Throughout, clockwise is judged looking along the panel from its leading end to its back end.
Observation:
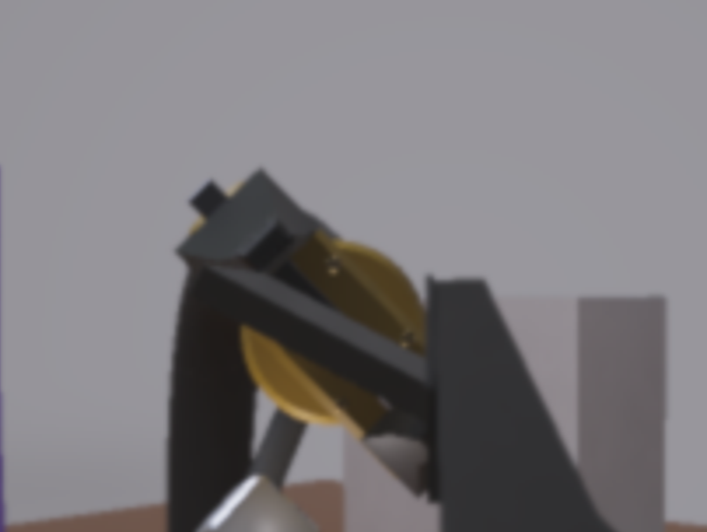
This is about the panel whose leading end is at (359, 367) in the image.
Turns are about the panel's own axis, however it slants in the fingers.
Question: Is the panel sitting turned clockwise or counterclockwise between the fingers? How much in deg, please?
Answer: Counterclockwise, 18°
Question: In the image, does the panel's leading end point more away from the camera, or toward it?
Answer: Toward
